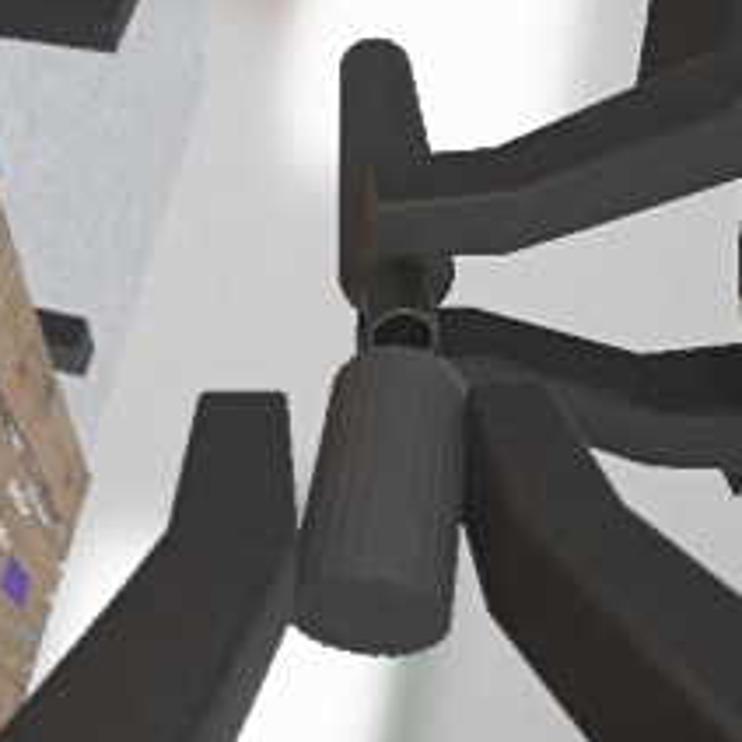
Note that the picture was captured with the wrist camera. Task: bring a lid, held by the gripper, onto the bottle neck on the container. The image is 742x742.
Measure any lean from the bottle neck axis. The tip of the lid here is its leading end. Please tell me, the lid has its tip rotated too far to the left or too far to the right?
Too far to the right.

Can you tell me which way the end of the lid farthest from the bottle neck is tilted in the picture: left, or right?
Left

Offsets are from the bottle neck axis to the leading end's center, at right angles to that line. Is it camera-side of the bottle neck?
Yes.

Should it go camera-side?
No.

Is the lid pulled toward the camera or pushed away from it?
pulled

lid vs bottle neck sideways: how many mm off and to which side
0.8 mm, left

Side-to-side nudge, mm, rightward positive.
0.8 mm

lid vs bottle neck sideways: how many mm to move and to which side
0.8 mm, right

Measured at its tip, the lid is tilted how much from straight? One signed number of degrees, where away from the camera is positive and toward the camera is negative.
-5°

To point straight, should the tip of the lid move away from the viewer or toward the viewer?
away

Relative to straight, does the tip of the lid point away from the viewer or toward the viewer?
toward
